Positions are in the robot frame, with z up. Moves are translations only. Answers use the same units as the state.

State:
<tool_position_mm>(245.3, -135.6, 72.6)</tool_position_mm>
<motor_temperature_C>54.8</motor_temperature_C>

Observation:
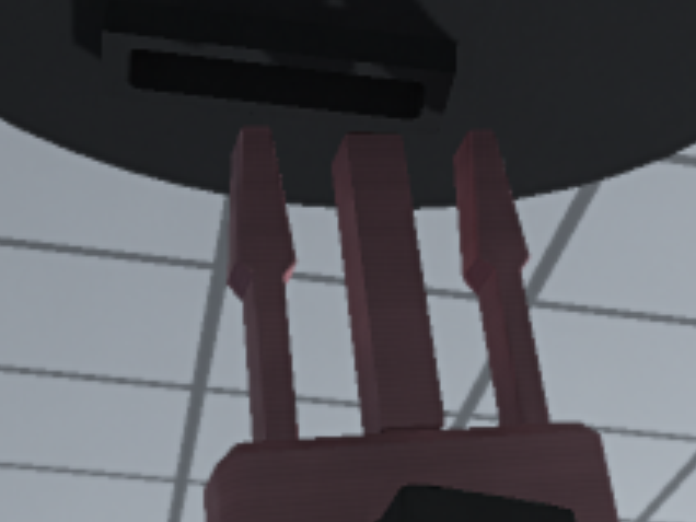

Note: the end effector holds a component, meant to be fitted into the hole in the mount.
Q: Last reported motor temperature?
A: 54.8 C
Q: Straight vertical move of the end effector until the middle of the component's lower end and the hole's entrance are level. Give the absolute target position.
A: (245.3, -135.6, 68.9)
